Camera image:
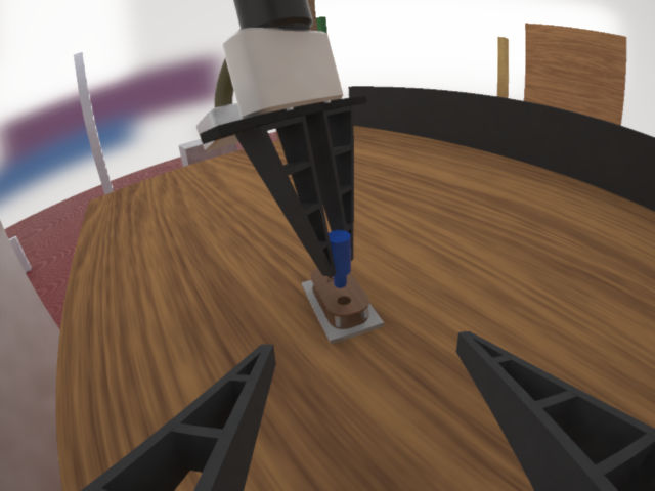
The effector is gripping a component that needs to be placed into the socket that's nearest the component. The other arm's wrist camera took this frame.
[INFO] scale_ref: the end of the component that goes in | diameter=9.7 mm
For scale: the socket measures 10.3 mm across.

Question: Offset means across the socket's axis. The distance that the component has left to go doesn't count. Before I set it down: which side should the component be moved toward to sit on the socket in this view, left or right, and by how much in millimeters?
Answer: Right, 2.0 millimeters
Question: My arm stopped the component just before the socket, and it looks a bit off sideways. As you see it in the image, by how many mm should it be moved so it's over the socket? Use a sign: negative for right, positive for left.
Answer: -2.0 mm
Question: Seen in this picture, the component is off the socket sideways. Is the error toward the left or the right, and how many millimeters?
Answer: Toward the left, 2.0 mm
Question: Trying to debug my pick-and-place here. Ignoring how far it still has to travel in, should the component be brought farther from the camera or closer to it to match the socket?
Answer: Closer
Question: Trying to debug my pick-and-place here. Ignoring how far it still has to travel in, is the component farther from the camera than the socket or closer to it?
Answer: Farther
